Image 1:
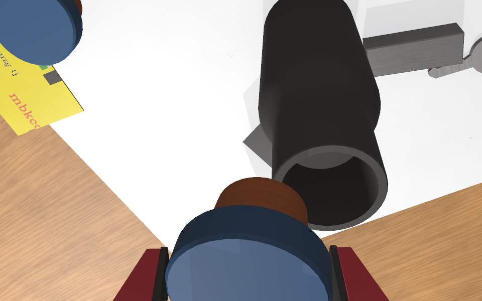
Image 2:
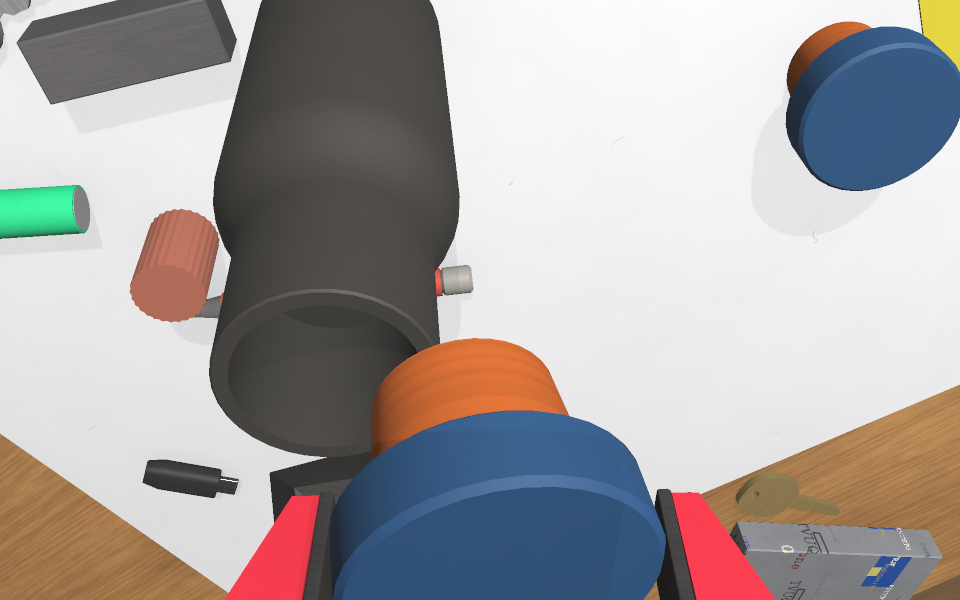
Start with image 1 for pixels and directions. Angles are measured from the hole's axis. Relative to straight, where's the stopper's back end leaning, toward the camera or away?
It's leaning toward the camera.

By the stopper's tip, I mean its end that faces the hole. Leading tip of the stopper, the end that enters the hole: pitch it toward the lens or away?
Toward the lens

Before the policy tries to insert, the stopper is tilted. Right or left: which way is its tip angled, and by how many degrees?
Right, 5 degrees

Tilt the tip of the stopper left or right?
Left

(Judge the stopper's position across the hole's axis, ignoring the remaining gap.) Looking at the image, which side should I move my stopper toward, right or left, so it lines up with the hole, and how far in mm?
Right, 22.0 mm

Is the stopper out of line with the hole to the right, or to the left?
left

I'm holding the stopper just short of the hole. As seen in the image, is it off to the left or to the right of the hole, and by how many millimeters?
To the left, 22.0 mm
